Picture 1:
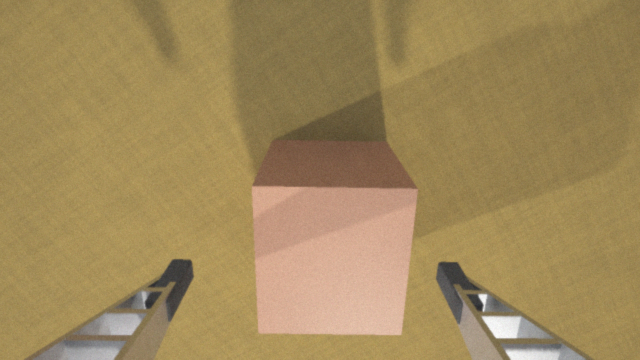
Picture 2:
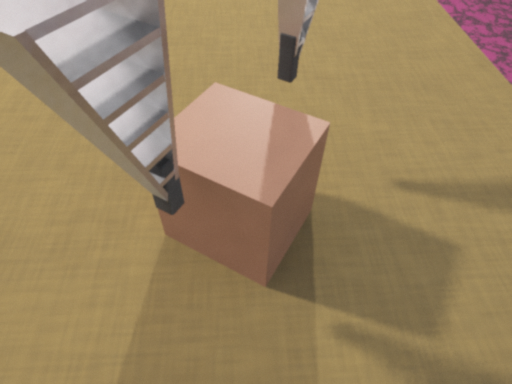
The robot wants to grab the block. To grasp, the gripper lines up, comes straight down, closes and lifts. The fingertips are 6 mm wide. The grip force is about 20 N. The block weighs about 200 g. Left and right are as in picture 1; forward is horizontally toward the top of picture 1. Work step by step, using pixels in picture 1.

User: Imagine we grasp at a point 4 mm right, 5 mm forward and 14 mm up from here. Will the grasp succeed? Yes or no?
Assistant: Open fingertips: (191, 280) and (462, 282)
Their height above the table: 74 mm
Way in: clear.
Between the pads: nothing. They close 10 mm short of it.
Answer: No
